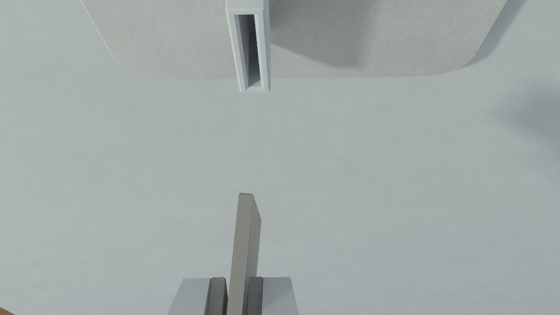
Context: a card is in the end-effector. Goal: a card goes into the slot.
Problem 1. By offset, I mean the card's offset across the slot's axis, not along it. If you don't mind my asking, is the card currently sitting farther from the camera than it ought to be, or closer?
farther
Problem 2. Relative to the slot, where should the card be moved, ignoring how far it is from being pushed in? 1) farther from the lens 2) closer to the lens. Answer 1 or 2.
2
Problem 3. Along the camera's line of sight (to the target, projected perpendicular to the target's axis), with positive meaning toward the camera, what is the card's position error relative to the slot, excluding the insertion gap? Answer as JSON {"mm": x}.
{"mm": -4}
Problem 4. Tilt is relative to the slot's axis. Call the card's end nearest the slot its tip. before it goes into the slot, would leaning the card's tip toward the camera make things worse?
yes
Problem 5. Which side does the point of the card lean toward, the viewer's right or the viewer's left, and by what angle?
The viewer's right, 5°
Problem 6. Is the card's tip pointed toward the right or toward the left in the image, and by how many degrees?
Toward the right, 5°
